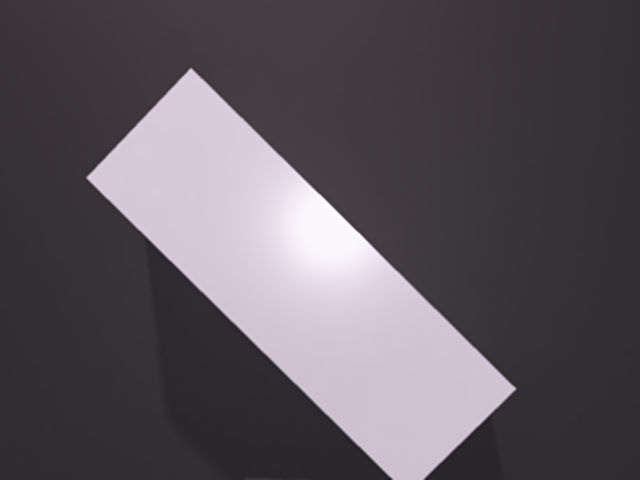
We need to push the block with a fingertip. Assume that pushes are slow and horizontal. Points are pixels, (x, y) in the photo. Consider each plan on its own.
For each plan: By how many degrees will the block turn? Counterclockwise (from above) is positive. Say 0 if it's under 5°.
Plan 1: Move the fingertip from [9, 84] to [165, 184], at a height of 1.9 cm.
0
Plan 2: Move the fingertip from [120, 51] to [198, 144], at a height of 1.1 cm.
0
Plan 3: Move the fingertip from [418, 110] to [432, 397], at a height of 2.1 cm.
-21
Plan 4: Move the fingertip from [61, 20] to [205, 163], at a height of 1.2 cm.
0
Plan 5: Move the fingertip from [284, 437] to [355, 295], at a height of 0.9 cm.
29
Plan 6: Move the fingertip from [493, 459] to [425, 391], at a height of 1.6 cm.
0
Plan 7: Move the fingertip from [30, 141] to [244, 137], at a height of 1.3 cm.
-20
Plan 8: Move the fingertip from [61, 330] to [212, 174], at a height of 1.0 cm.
-24
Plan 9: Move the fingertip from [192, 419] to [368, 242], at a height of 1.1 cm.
41
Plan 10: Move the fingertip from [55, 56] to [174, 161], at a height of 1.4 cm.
0
